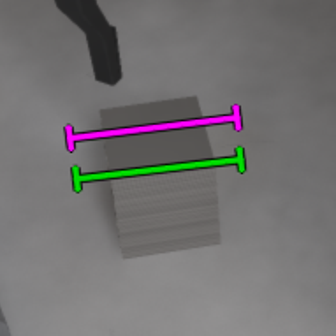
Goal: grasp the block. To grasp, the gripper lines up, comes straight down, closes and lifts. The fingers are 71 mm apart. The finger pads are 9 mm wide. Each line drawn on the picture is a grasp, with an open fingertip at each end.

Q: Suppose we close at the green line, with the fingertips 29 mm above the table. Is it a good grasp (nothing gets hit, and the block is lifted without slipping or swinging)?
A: Yes
